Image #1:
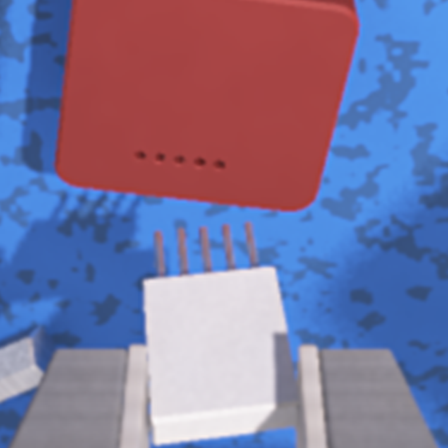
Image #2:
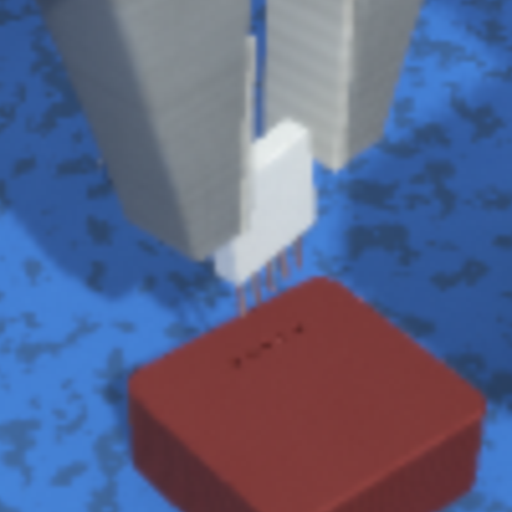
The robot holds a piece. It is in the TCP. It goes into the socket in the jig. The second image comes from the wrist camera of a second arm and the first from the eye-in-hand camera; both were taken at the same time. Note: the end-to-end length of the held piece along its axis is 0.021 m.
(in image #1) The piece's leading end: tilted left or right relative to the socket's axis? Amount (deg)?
left, 7 degrees
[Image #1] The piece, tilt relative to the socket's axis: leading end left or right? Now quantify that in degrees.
left, 7 degrees
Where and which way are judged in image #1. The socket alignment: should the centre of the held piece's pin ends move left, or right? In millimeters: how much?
left, 3.1 mm
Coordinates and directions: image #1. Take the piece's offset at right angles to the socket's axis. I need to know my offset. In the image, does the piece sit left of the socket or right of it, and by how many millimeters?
Right of it, 3.1 mm
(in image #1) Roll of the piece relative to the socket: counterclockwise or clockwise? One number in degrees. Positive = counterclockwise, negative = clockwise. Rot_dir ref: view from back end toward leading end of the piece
9
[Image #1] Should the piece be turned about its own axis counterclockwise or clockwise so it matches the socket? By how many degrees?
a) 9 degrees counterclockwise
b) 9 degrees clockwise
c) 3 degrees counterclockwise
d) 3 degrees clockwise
b
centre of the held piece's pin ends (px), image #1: [202, 229]
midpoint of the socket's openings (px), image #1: [179, 160]
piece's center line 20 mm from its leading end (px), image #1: [224, 409]
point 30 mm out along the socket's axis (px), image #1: [166, 396]
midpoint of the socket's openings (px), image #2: [266, 344]
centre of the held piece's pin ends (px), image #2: [271, 288]
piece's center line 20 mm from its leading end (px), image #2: [257, 164]
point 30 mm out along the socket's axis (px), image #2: [271, 154]
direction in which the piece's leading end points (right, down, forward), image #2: [0.02, 0.69, 0.72]
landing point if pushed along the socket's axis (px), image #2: [269, 369]
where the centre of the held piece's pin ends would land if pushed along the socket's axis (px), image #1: [204, 140]
